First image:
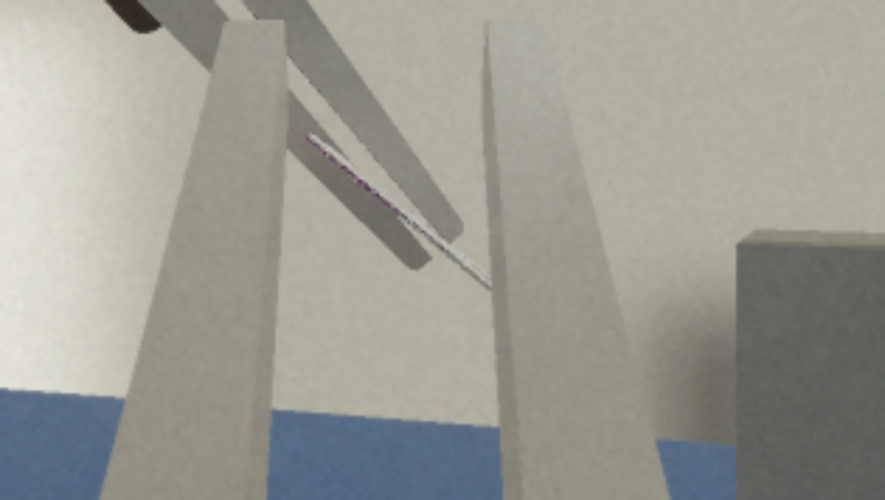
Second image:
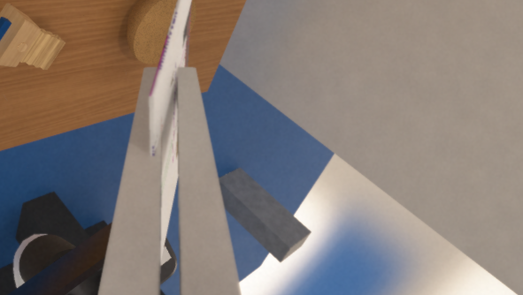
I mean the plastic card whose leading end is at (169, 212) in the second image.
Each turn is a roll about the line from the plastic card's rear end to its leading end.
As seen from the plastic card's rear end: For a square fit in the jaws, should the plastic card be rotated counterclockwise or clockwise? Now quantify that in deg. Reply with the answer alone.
10 degrees counterclockwise
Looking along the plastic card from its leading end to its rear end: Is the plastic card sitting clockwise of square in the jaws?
no
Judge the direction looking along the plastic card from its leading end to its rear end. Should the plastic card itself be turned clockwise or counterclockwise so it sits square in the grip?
clockwise
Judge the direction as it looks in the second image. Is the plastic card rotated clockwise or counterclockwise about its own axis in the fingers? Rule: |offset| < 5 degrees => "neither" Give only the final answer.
clockwise
